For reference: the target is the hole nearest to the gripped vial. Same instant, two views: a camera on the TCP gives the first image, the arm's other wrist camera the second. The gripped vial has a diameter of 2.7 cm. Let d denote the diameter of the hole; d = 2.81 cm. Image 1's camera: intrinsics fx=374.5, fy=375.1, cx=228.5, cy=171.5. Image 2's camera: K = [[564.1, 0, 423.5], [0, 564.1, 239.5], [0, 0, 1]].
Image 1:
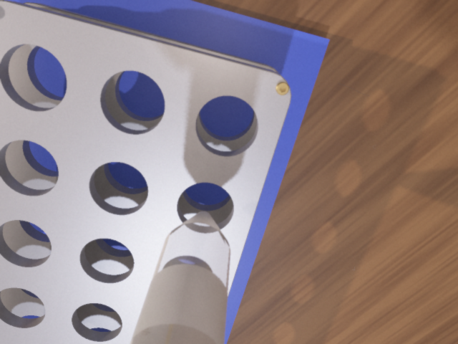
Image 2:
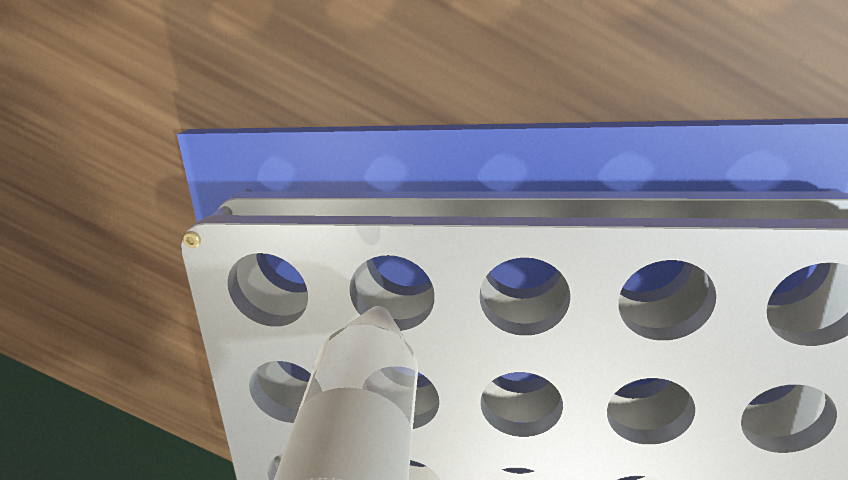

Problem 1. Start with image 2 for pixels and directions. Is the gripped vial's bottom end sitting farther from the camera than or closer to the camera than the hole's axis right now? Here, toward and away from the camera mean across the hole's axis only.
Farther

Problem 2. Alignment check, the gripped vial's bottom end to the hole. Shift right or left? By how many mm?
1 mm right
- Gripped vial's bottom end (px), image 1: (203, 217)
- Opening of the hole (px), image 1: (205, 208)
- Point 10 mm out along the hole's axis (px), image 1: (204, 218)
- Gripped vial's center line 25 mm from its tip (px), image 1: (196, 252)
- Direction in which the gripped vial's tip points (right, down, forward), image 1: [0.05, -0.44, 0.90]
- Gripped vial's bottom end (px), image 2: (378, 315)
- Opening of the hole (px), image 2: (391, 294)
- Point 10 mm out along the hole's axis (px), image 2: (385, 310)
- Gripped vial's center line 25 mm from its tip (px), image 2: (367, 368)
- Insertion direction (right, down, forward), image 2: [0.14, -0.41, 0.90]
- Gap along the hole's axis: 12 mm
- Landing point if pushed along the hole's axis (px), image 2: (386, 295)
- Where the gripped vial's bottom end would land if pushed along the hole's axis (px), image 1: (205, 205)
